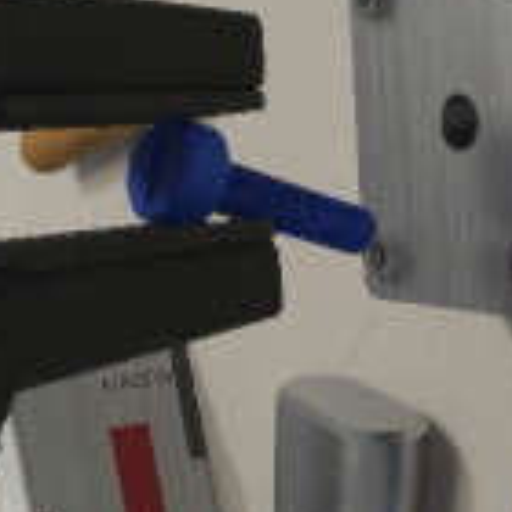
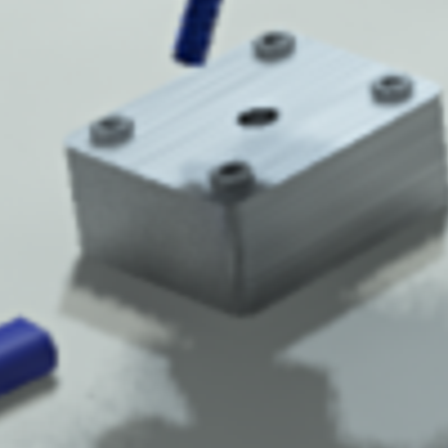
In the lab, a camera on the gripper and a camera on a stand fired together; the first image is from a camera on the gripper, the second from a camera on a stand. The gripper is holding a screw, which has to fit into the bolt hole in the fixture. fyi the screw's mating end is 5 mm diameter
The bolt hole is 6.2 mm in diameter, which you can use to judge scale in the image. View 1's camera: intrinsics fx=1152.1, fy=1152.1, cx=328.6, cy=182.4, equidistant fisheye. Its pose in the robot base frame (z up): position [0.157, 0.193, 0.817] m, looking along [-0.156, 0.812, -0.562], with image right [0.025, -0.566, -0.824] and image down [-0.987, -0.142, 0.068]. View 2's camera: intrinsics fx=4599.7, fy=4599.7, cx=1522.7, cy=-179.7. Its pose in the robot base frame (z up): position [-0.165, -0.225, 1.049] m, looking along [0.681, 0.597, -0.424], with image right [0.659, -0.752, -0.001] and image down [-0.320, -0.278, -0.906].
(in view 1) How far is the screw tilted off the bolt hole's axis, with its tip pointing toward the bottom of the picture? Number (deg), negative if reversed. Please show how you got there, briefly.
Tip at (358, 231)
20 mm back along its center line: (205, 182)
If it were straight, that would be at (178, 252)
The difference has a component of 68.2 px toward the top of the picture
At about 11.25 px/mm, that's 68.2 / 11.25 = 6.1 mm
Its rear end leans asin(6.1 / 20) = 18° that way, so its tip points toward the bottom of the picture
=> 18
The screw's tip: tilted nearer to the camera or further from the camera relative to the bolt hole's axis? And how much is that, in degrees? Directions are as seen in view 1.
11 deg further
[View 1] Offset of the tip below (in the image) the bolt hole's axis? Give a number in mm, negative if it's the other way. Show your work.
Tip at (358, 231), bolt hole at (458, 122)
Gap along the axis ≈ 13.5 mm
Pushed straight in, it lands at (461, 219)
Its miss has a component of 97.8 px toward the bottom of the picture
Scale that way ≈ 9.44 px/mm
Offset = 97.8 / 9.44 = 10.4 mm
=> 10.4
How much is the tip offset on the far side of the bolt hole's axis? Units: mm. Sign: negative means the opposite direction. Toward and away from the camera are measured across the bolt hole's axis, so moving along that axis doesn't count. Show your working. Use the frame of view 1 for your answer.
View 1: tip at (358, 231), bolt hole at (458, 122)
View 2: tip at (188, 61), bolt hole at (258, 117)
Let g be the gap along the axis, d the offset away from view 1's camera, and s the offset downward in view 1
s ≈ 10.4 mm
In view 1 it looks 10.4 mm out along the axis: 0.76 g + 0.65 d - 0.04 s = 10.4
In view 2 it looks -8.2 mm across the axis (right is positive): -0.67 d - 0.74 s = -8.2
Solving: g = 13.6 mm, d = 0.8 mm
=> 0.8
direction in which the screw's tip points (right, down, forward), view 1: [0.69, 0.25, 0.68]
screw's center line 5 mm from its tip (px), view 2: (197, 28)
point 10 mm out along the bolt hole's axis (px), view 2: (249, 54)
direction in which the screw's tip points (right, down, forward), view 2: [-0.31, 0.92, 0.24]
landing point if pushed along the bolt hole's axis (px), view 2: (200, 147)
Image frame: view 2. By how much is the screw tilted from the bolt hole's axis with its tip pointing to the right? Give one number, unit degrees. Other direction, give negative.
-20
